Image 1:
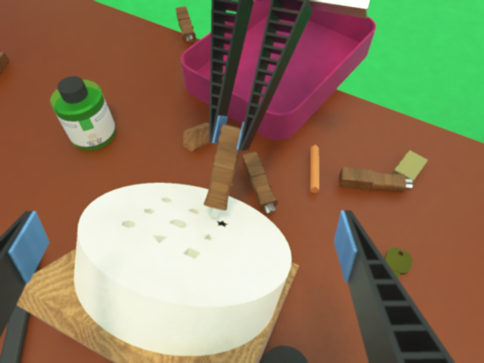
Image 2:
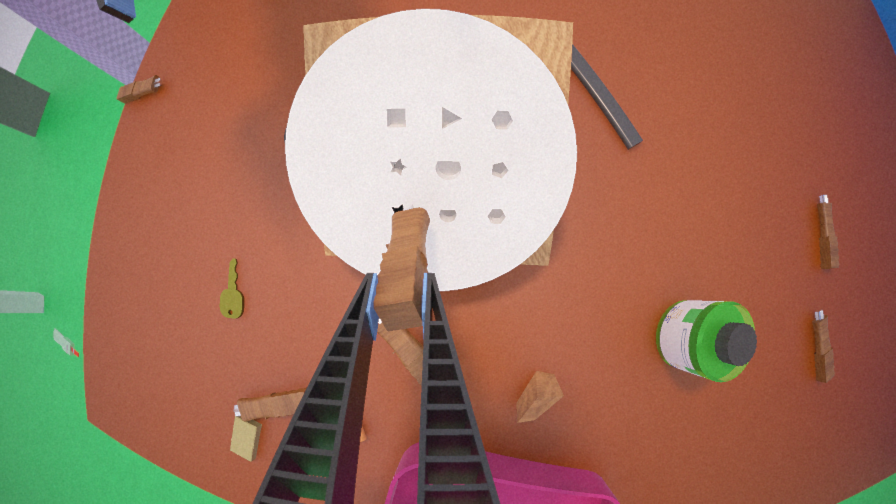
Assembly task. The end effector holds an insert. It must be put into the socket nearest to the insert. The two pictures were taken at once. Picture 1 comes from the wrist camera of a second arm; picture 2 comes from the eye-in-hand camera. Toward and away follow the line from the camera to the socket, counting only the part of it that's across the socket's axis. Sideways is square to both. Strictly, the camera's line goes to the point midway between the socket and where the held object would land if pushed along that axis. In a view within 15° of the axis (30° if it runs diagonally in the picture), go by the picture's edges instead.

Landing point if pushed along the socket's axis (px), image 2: (413, 207)

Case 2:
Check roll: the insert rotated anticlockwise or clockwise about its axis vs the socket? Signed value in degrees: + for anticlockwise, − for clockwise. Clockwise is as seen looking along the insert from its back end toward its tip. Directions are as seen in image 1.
15

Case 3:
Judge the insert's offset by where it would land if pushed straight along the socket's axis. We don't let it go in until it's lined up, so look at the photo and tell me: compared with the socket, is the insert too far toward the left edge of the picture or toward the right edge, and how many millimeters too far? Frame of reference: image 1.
Toward the left edge, 7 mm

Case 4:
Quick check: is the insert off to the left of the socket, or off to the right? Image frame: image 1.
It's off to the left.
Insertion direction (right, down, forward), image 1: [-0.24, 0.88, 0.40]
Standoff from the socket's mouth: 5 mm
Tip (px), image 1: (213, 215)
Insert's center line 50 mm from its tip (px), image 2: (402, 288)

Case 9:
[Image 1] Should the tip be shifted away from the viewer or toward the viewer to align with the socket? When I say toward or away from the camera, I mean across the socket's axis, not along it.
Away

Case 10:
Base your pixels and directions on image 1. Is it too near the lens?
Yes
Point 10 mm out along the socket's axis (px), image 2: (395, 221)
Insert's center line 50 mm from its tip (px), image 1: (229, 146)
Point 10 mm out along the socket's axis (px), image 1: (225, 211)

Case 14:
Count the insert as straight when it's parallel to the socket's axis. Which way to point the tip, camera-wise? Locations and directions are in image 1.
Away from the camera.

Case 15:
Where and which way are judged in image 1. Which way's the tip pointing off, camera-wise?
Toward the camera.
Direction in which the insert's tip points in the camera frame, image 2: [-0.01, -0.63, 0.78]
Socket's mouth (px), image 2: (399, 212)
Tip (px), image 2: (411, 210)
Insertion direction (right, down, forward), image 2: [0.07, -0.47, 0.88]
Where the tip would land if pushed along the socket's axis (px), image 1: (211, 221)
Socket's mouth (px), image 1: (222, 223)
